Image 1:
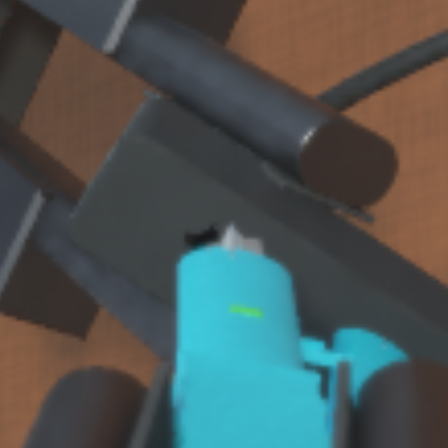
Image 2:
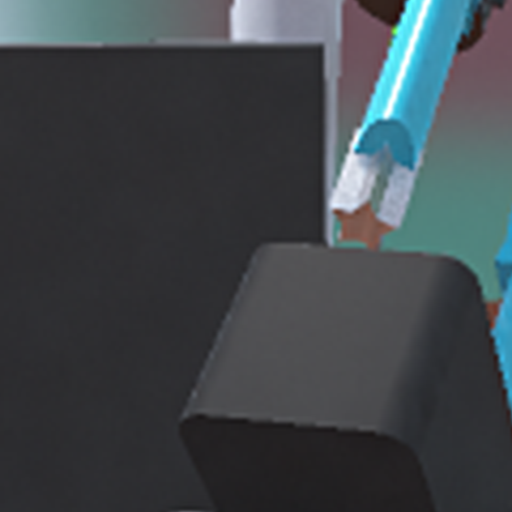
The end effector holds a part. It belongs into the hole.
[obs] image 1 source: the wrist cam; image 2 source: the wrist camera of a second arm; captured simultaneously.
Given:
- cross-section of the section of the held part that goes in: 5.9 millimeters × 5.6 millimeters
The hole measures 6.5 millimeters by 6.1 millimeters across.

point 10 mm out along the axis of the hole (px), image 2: (432, 285)
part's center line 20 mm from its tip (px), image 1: (238, 321)
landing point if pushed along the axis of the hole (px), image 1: (248, 200)
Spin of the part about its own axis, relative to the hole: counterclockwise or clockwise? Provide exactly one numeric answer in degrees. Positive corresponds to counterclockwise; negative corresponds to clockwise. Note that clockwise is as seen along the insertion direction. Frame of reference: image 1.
22
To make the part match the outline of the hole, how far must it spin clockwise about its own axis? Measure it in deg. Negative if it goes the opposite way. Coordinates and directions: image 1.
22
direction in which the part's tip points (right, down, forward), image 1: [-0.10, -0.38, 0.92]
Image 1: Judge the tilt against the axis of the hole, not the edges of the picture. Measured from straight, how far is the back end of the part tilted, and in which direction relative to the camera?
3°, toward the camera
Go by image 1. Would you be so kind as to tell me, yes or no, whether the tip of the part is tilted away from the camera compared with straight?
Yes
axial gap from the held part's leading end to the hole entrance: 16 mm
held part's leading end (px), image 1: (234, 250)
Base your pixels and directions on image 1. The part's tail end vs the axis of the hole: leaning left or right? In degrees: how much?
6° right
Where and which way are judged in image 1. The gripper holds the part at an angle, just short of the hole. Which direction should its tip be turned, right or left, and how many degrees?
Right, 6 degrees
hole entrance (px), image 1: (207, 250)
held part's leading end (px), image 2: (362, 226)
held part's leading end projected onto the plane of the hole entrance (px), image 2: (300, 379)
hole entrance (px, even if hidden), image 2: (396, 383)
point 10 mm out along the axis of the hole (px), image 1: (196, 282)
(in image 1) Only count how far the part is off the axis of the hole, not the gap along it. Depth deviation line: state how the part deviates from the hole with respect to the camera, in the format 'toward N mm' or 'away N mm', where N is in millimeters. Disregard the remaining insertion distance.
toward 7 mm
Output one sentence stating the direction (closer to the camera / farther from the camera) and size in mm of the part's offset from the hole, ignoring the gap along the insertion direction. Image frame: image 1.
The part is 7 mm closer to the camera.
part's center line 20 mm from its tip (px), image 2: (412, 80)
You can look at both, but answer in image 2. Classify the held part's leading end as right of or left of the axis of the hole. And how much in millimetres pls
7 mm left
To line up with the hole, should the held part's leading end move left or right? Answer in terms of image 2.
right
